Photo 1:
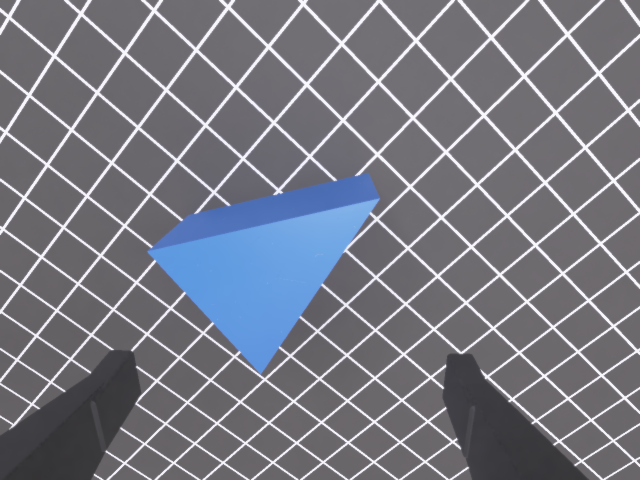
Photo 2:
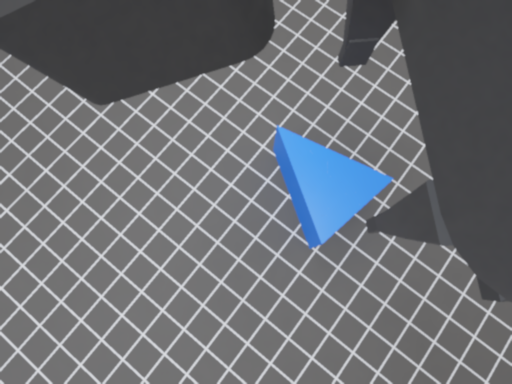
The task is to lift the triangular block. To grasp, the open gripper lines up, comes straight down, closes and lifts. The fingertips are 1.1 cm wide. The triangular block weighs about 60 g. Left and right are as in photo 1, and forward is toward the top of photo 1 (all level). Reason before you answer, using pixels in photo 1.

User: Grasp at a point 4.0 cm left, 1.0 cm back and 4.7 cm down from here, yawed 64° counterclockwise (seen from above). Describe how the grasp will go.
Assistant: Open fingertips: (161, 388) and (230, 223)
Their height above the table: 2.1 cm
Way in: a finger hits the triangular block at (236, 247).
Answer: A finger hits the triangular block on the way in.
